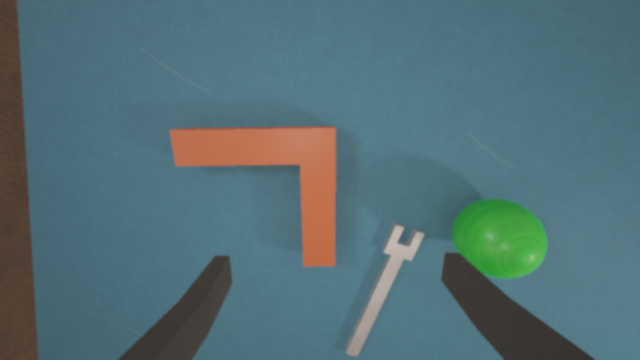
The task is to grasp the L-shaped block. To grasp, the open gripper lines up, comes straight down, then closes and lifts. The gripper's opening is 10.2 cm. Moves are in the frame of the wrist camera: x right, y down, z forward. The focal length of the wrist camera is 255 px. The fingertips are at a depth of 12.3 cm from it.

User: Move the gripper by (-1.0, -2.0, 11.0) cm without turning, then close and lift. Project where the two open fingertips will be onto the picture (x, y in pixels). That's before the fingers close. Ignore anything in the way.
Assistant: (262, 205) and (374, 204)

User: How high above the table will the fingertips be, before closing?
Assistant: 1.4 cm

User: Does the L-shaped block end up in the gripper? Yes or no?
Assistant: Yes

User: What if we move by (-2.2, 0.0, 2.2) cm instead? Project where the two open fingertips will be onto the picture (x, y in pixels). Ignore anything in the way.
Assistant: (205, 256) and (386, 254)

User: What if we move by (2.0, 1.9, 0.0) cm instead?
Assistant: (272, 310) and (483, 306)

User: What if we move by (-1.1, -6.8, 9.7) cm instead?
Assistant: (257, 151) and (375, 150)

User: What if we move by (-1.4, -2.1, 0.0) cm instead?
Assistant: (202, 226) and (414, 223)
